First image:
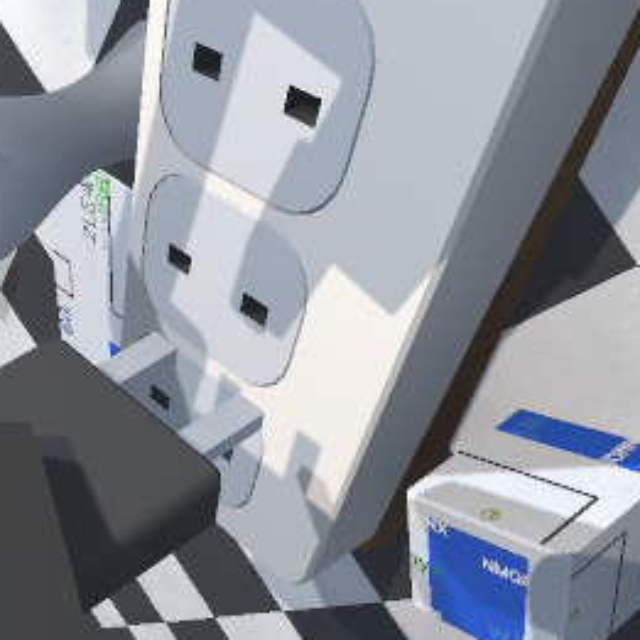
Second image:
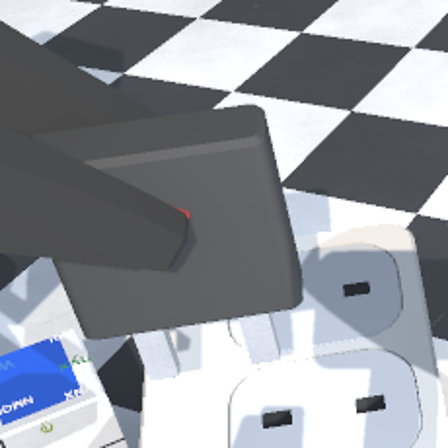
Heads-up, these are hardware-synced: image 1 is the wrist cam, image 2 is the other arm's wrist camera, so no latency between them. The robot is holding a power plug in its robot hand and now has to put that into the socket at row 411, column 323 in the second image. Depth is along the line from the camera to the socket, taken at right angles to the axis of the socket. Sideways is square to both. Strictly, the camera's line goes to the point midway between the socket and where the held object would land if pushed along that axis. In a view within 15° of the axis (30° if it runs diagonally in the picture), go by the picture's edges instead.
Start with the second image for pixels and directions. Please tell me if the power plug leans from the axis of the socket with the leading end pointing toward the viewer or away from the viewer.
Toward
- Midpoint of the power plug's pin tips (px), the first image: (208, 376)
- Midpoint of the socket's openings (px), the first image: (215, 283)
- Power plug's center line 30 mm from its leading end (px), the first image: (79, 458)
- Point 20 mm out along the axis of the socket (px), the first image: (140, 319)
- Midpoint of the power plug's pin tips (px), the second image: (216, 366)
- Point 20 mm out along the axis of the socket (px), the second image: (309, 355)
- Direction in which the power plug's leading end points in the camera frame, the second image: [0.07, 0.75, 0.66]
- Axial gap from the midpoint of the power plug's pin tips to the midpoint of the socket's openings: 21.2 mm
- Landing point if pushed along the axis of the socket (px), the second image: (237, 425)
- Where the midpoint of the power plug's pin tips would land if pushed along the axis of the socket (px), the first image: (289, 333)
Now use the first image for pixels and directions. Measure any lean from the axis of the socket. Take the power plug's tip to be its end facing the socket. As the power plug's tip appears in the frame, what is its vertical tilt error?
Tip tilted up
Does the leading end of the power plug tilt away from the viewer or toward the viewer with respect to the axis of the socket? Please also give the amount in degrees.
Toward, 4°
